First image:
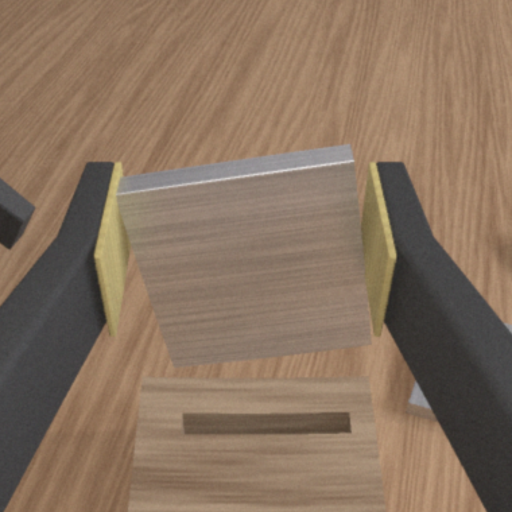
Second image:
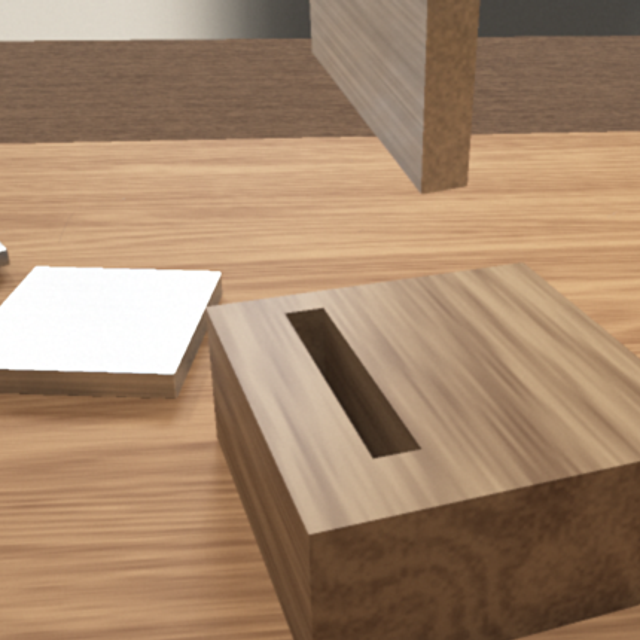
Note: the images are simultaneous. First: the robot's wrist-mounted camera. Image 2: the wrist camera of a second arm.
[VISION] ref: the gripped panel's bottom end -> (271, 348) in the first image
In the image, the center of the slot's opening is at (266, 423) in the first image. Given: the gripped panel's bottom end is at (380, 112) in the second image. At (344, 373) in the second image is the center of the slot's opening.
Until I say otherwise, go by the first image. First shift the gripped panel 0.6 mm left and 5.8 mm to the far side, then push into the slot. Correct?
Not yet. Tilt the gripped panel's top 10° right and 3° to the near side, pivoting on its bottom. Then make that move, and guide it straight in.
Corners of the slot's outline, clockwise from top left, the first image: (182, 412), (349, 411), (351, 433), (180, 434)
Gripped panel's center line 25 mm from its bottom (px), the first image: (254, 269)
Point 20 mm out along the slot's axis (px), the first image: (267, 382)
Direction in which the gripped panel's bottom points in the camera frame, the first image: [0.17, 0.81, 0.56]
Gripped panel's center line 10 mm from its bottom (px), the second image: (380, 43)
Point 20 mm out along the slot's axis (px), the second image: (343, 258)
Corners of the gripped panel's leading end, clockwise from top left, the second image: (312, 53), (349, 48), (467, 187), (420, 195)
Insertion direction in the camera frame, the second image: [-0.02, 0.87, 0.49]
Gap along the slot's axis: 41.5 mm
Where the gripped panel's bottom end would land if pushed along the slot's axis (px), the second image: (378, 366)
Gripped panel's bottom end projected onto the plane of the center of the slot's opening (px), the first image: (267, 440)

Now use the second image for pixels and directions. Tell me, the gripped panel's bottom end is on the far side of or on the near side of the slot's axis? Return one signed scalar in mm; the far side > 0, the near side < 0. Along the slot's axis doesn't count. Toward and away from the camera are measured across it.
2.1
